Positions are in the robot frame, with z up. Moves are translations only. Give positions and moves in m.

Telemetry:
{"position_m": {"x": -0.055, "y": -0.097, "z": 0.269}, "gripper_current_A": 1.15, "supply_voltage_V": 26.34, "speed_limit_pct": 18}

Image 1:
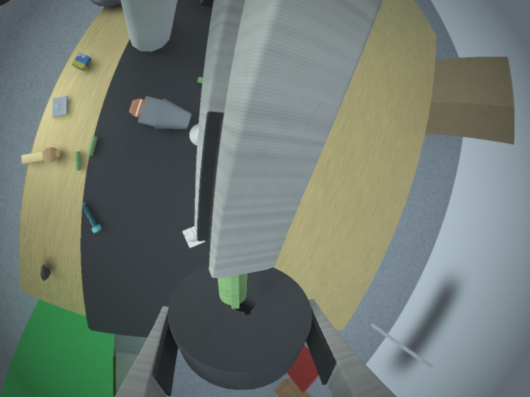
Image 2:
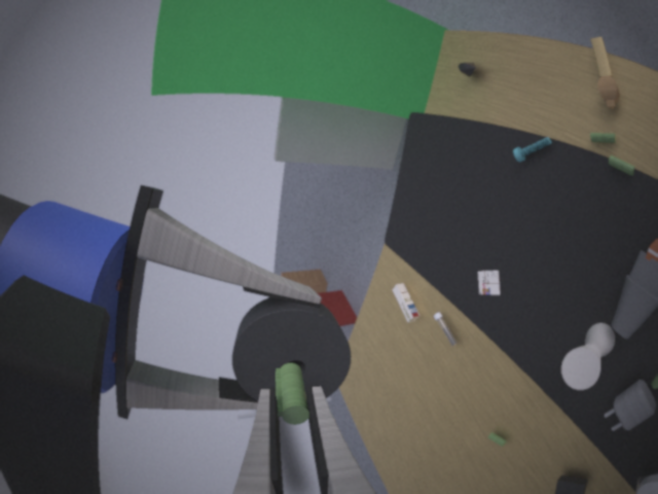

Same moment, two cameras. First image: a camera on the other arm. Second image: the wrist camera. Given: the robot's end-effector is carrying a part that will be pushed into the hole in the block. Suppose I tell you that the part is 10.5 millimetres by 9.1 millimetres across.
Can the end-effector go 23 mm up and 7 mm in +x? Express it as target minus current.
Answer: {"x": 0.007, "y": 0.000, "z": 0.023}
